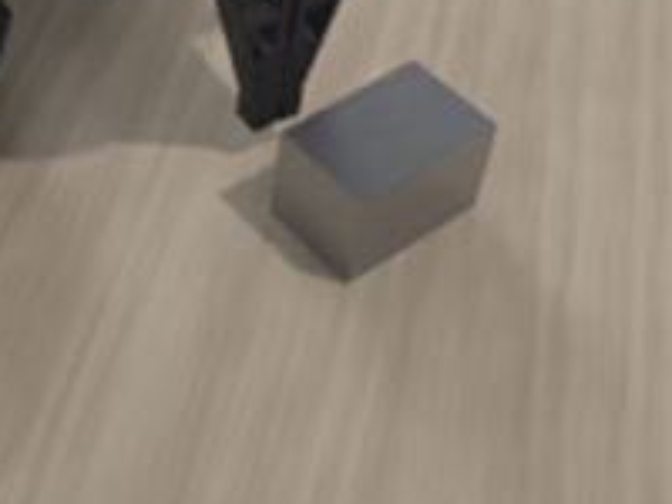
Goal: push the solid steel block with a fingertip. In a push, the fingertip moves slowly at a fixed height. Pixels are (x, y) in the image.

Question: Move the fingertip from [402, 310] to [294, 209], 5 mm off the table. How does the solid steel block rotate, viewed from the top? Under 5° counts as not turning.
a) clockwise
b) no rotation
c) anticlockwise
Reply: a
